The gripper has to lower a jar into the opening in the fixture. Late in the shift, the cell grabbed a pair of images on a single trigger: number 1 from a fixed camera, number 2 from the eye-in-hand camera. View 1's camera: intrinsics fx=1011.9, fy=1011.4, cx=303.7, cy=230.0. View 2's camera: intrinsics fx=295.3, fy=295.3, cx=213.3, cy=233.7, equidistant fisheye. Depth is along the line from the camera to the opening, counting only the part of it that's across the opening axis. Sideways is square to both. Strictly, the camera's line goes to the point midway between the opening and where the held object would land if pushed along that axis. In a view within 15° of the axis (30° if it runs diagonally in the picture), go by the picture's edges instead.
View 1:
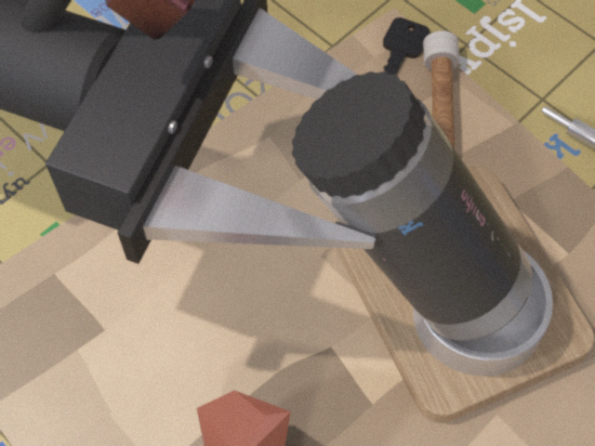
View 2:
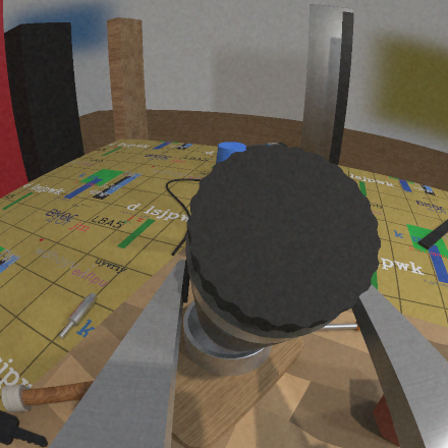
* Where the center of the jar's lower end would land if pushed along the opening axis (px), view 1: (472, 303)
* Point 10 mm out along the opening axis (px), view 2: (230, 309)
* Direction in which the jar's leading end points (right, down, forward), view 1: [0.50, 0.55, 0.66]
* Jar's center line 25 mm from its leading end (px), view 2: (245, 302)
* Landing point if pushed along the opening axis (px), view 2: (238, 324)
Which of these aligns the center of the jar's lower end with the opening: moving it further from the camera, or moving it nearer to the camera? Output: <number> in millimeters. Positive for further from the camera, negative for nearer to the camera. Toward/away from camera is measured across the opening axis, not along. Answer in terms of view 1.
6
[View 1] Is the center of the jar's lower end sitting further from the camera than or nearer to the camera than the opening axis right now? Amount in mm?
Nearer, 6 mm
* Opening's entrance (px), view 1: (485, 296)
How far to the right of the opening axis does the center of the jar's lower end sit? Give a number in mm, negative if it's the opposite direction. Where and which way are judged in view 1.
-4
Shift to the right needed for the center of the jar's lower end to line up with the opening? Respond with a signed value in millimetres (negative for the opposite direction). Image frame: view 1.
4
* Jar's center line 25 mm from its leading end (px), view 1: (454, 260)
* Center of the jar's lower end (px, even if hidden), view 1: (477, 290)
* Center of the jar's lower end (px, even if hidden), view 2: (240, 310)
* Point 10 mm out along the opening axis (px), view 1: (488, 287)
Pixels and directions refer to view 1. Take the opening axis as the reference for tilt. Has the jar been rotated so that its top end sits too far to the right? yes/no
no
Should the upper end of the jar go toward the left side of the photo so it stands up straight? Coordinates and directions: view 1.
No
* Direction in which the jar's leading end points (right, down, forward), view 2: [-0.02, 0.42, 0.91]
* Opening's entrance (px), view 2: (230, 319)
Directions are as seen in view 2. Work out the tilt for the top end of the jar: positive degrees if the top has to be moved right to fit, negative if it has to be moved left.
-4.4°
